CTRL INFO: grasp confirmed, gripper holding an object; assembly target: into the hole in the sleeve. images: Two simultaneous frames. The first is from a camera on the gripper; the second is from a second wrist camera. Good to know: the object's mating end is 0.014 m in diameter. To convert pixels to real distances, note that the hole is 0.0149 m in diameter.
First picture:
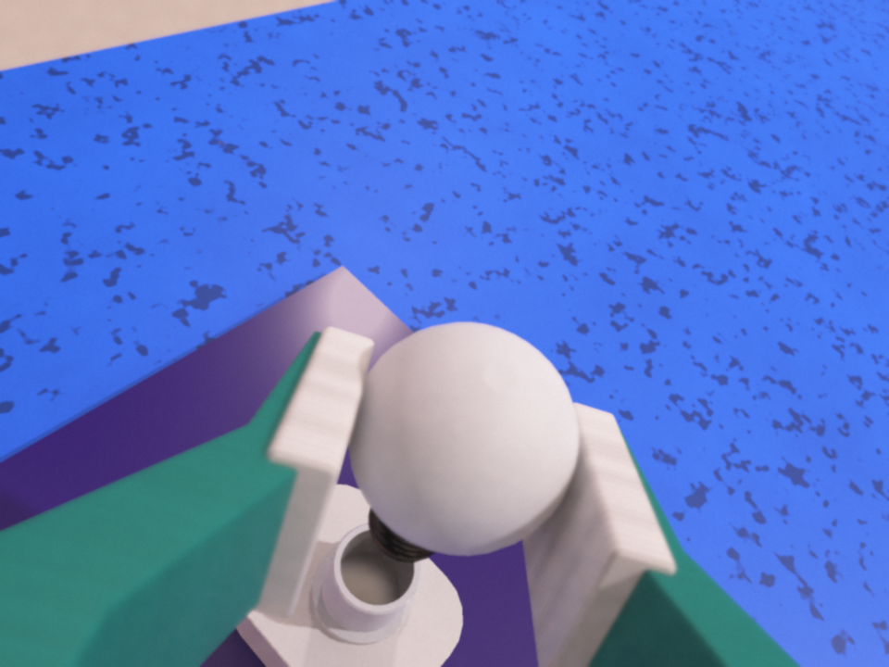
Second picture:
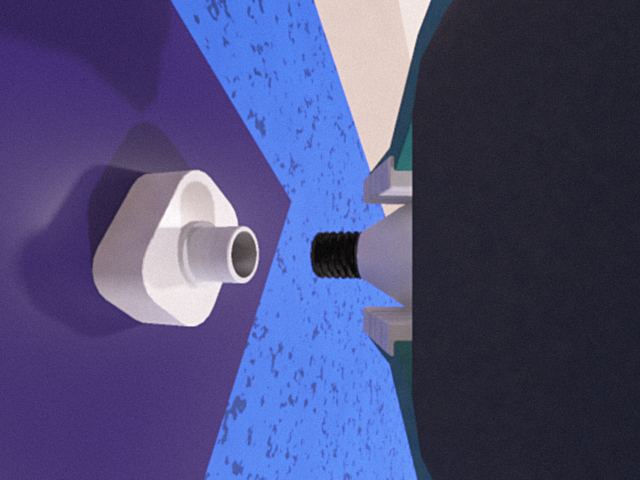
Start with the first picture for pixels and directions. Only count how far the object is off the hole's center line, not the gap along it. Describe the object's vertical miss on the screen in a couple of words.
Too far down
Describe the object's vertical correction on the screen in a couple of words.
Move it up
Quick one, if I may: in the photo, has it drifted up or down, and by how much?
Down, 0.7 mm
